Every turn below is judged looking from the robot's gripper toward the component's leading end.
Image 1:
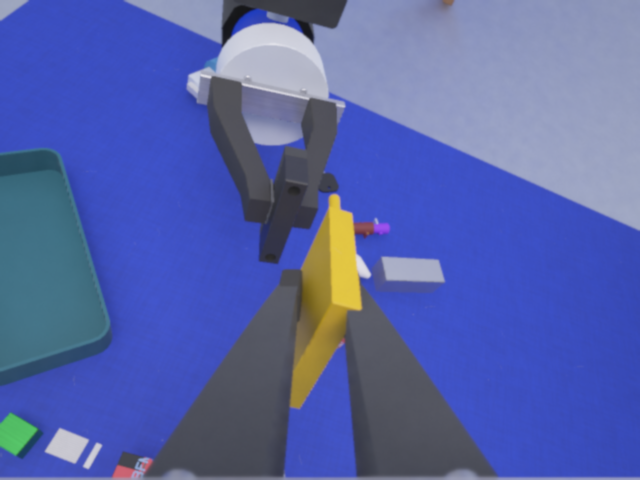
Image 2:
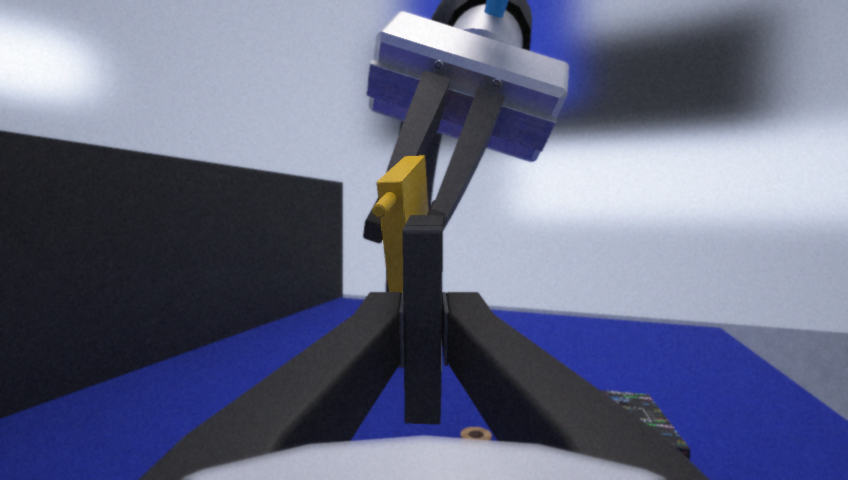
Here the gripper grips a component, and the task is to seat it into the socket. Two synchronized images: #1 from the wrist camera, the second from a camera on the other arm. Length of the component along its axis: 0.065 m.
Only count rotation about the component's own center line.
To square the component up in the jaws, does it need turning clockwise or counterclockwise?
counterclockwise
